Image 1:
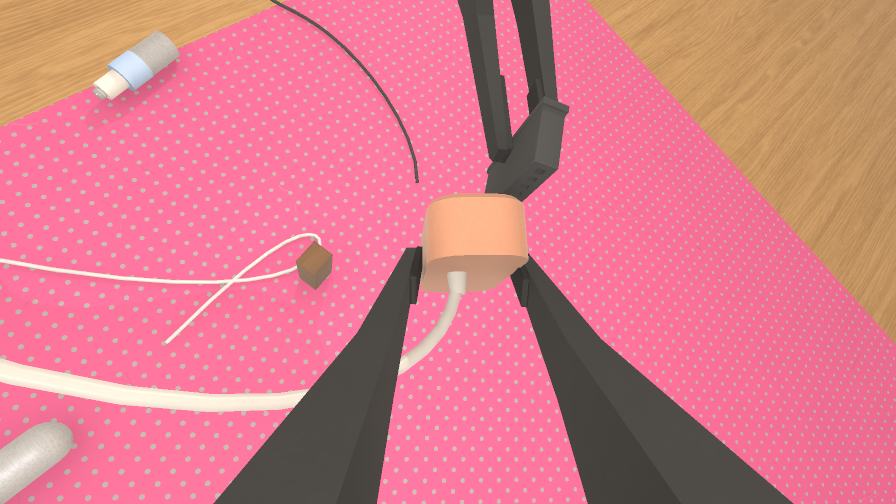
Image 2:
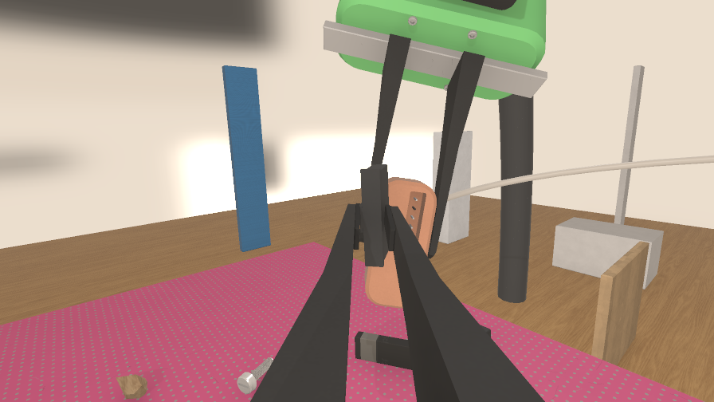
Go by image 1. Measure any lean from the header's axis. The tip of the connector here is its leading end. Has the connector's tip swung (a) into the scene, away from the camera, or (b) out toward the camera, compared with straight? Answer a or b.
b

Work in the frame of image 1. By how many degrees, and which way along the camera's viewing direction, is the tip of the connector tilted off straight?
9° toward the camera

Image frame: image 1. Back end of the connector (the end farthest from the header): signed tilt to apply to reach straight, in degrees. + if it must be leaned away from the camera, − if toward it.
-9°

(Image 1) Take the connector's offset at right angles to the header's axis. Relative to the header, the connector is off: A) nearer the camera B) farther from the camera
A

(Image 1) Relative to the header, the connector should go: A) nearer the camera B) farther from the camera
B

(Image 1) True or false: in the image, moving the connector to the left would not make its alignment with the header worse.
True

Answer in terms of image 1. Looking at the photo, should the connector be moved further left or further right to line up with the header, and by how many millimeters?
Further left, 17.1 mm

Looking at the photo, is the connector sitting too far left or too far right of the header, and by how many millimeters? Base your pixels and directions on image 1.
Too far right, 17.1 mm

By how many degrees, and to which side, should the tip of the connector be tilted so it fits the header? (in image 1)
13° to the right
